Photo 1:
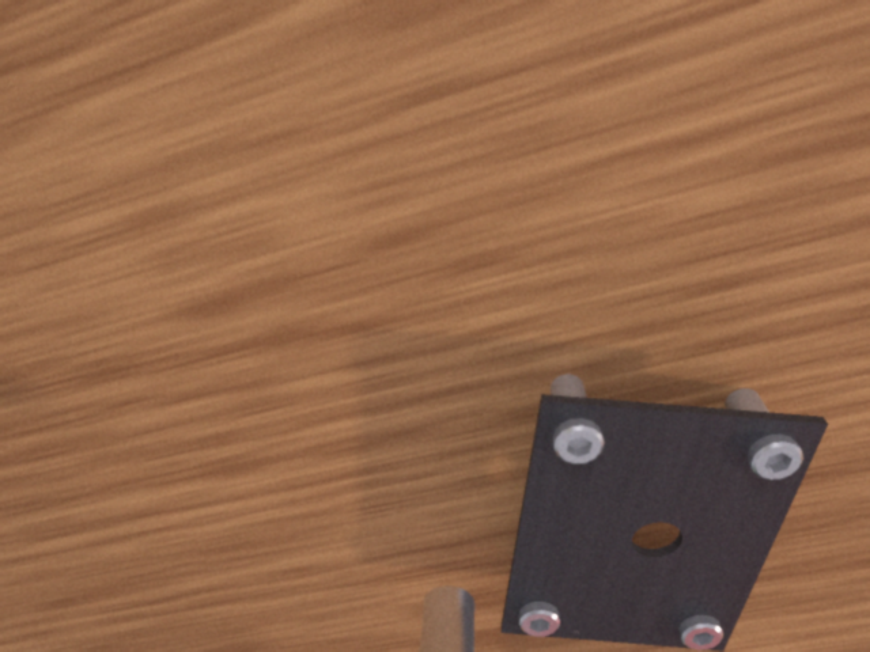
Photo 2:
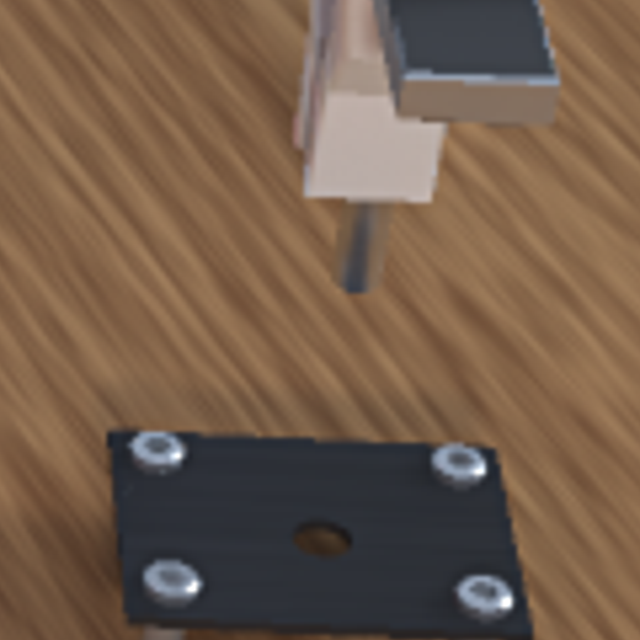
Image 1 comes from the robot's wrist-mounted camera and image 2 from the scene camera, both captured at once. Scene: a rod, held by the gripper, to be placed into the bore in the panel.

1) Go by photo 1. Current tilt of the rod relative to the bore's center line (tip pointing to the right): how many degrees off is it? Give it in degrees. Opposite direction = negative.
0
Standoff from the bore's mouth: 16.8 mm
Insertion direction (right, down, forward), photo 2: [-0.04, 0.78, 0.62]
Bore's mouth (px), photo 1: [657, 540]
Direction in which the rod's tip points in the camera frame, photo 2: [-0.04, 0.78, 0.62]
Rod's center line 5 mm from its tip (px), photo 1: [447, 638]
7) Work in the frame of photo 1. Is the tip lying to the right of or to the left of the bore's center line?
Left
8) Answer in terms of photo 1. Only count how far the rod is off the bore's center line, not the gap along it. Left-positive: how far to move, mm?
-28.4 mm
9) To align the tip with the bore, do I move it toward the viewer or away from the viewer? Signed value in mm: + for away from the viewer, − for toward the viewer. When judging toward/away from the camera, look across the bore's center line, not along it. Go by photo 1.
12.2
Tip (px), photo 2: [354, 281]
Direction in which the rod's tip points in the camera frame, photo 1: [0.05, -0.50, 0.87]
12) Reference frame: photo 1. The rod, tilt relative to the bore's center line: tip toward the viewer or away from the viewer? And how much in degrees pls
0°
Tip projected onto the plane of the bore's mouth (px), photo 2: [336, 391]
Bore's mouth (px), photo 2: [322, 538]
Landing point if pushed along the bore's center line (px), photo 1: [453, 500]
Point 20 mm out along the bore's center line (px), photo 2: [344, 404]
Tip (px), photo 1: [449, 601]
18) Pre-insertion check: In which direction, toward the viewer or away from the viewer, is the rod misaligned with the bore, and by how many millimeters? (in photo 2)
Away from the viewer, 30.9 mm
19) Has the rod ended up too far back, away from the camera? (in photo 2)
Yes
